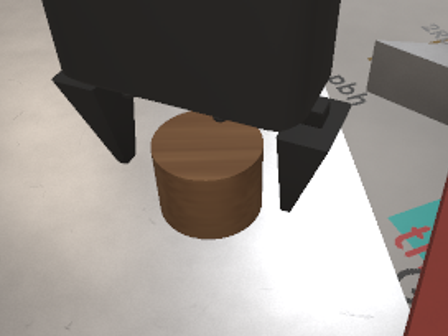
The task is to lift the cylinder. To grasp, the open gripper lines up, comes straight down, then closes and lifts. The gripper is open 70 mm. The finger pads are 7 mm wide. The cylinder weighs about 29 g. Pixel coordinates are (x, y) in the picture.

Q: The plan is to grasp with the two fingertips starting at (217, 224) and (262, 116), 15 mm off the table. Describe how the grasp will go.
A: It's held firmly, and lifts cleanly.
